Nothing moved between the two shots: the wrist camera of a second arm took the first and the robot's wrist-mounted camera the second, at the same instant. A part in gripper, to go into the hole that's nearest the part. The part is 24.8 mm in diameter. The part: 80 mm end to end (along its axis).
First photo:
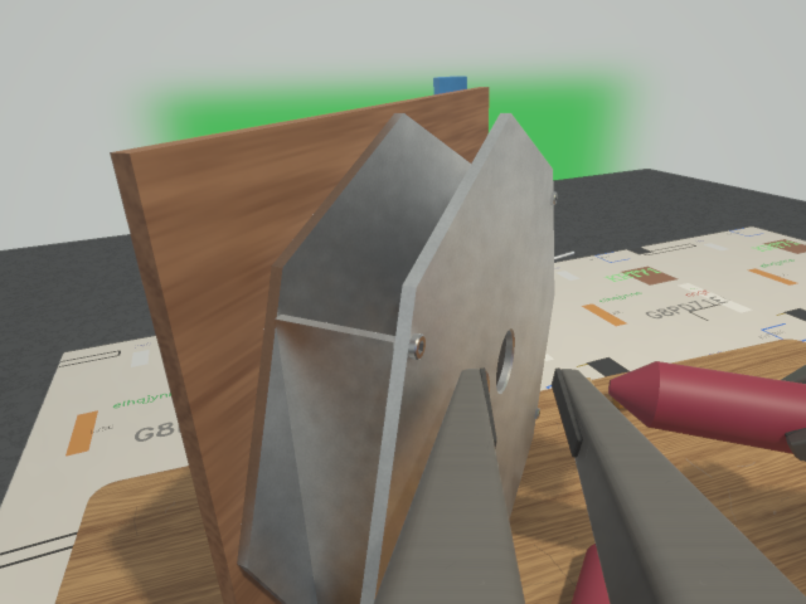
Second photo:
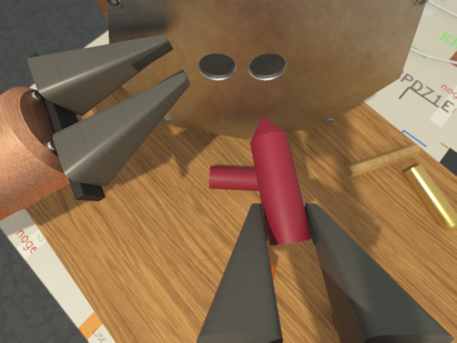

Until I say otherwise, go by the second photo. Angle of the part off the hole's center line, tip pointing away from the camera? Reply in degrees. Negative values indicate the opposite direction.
-5

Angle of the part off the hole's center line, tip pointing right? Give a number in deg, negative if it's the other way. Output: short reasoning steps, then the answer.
Tip at (264, 119)
50 mm back along its center line: (279, 192)
If it were straight, that would be at (267, 192)
The difference has a component of 11.9 px right
At about 1.66 px/mm, that's 11.9 / 1.66 = 7.2 mm
Its rear end leans asin(7.2 / 50) = 8° that way, so its tip points left
Answer: -8

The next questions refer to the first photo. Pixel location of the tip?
(609, 386)

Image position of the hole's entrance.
(505, 361)

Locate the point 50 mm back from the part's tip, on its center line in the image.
(757, 412)

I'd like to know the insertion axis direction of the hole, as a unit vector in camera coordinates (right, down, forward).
[-0.90, -0.15, 0.41]

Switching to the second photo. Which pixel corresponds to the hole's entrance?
(267, 67)

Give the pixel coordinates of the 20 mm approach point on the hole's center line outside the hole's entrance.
(268, 91)

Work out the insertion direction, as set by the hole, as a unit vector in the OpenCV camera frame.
[0.00, -0.95, 0.30]

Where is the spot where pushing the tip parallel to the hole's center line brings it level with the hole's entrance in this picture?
(262, 67)

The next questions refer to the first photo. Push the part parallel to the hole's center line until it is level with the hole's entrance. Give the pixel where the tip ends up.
(503, 365)

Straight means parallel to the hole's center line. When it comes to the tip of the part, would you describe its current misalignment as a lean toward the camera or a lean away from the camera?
Toward

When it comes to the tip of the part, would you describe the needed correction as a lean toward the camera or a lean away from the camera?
Away
